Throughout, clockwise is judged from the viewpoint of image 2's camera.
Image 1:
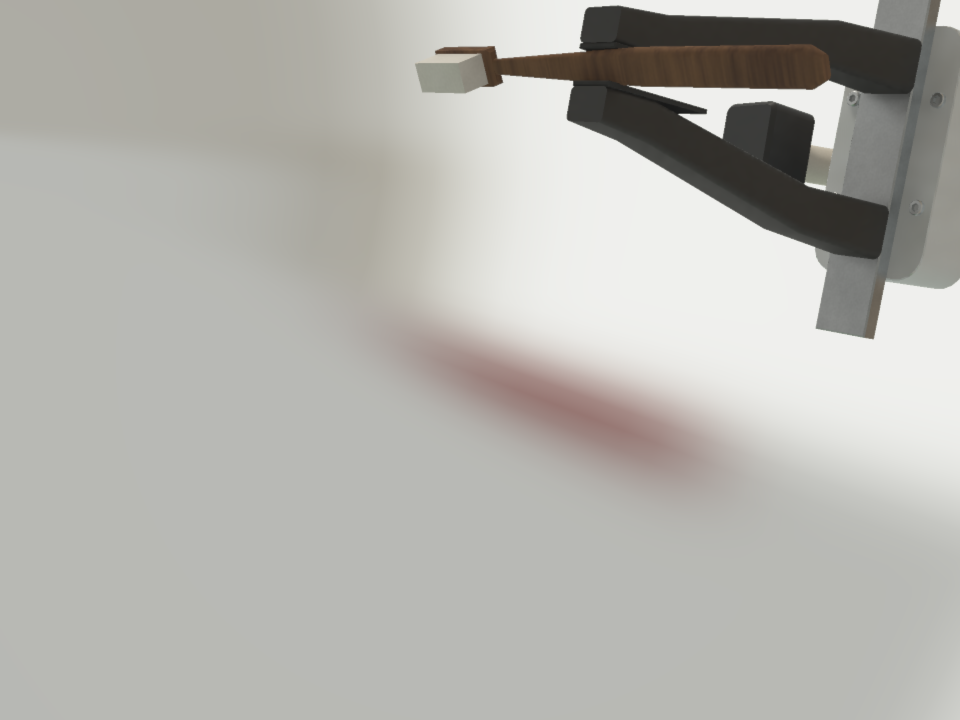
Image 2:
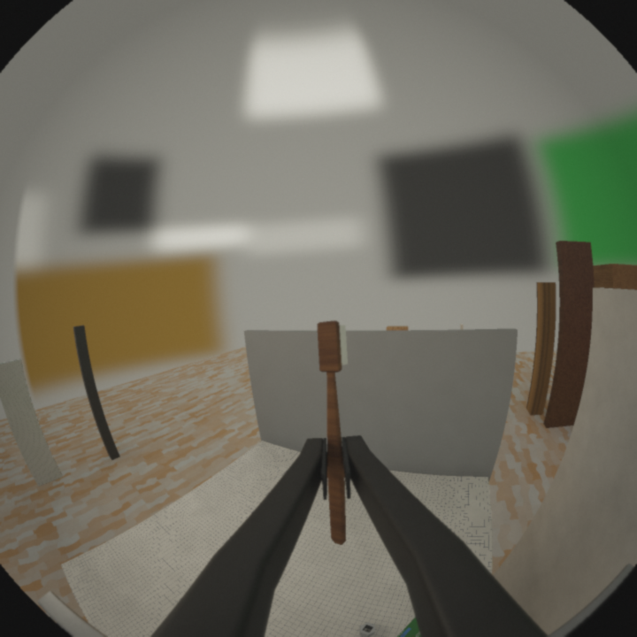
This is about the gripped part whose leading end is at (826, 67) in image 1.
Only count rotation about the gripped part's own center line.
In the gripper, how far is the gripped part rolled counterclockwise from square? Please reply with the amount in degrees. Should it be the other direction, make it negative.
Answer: -30

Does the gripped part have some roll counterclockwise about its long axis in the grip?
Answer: no

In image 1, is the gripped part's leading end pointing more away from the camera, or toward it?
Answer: toward
